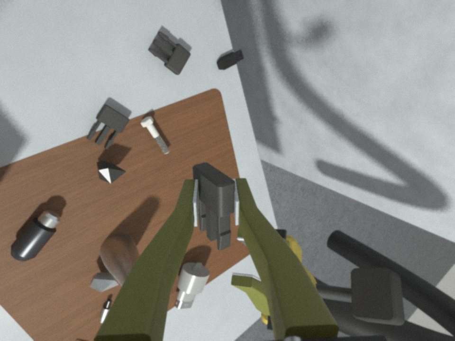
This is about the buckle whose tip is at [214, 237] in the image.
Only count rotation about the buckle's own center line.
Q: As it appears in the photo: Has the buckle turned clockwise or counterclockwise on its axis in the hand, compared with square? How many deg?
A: 31 degrees counterclockwise
